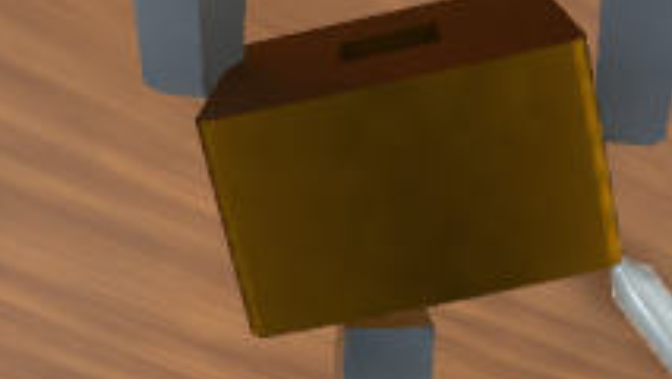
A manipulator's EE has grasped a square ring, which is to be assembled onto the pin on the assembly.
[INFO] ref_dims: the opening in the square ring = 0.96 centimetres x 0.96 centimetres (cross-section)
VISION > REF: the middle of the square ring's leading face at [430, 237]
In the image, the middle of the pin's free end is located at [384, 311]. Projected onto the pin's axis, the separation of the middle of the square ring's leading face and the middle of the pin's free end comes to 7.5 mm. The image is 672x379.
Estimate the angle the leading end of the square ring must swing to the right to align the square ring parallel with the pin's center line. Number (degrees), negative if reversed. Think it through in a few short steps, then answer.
Leading end at [430, 237]
10 mm back along its center line: [410, 141]
If it were straight, that would be at [435, 137]
The difference has a component of 24.7 px to the left
At about 10.49 px/mm, that's 24.7 / 10.49 = 2.4 mm
Its rear end leans asin(2.4 / 10) = 14° that way, so its leading end points to the right
Answer: -14
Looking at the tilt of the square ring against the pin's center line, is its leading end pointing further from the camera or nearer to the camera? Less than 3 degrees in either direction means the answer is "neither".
Further
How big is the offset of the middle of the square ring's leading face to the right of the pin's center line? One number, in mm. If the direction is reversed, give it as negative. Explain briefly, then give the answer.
Leading end at [430, 237], pin at [384, 311]
Gap along the axis ≈ 7.5 mm
Pushed straight on, it lands at [427, 309]
Its miss has a component of 42.6 px to the right
Scale that way ≈ 10.13 px/mm
Offset = 42.6 / 10.13 = 4.2 mm
Answer: +4.2
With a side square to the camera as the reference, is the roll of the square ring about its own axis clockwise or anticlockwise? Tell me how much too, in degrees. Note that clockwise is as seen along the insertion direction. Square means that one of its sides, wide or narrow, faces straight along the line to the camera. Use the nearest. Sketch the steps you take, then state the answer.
Across its leading end, its midline runs from [268, 269] to [594, 201]
Square to the camera, that would run from [267, 272] to [593, 199]
So it's rolled about 2° clockwise
Answer: 2 degrees clockwise
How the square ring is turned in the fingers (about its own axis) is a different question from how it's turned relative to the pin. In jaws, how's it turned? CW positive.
-17°
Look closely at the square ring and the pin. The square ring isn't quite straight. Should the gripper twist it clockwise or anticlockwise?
anticlockwise
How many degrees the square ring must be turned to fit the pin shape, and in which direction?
8° counterclockwise
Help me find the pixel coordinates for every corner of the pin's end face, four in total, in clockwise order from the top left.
[336, 297], [420, 295], [435, 326], [345, 329]
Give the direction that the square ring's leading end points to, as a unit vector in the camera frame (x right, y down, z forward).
[0.24, 0.96, 0.13]
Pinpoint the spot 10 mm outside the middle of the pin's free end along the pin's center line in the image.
[388, 214]
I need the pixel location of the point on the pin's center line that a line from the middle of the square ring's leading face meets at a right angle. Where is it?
[387, 239]
